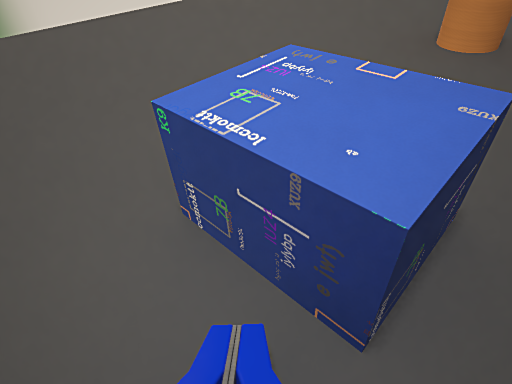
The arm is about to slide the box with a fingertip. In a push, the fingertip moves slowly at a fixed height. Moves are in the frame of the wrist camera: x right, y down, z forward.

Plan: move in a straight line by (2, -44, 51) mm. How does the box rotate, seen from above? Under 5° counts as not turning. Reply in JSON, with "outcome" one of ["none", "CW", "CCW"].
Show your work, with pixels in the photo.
The push goes from (239, 361) to (248, 205).
In the photo, it goes mostly up.
The center of mass is at (318, 165). Projected to the push's height, it's at (315, 199).
The push's line passes left of the center of mass.
Pushing up, left of the center of mass, turns it clockwise.
Answer: {"outcome": "CW"}
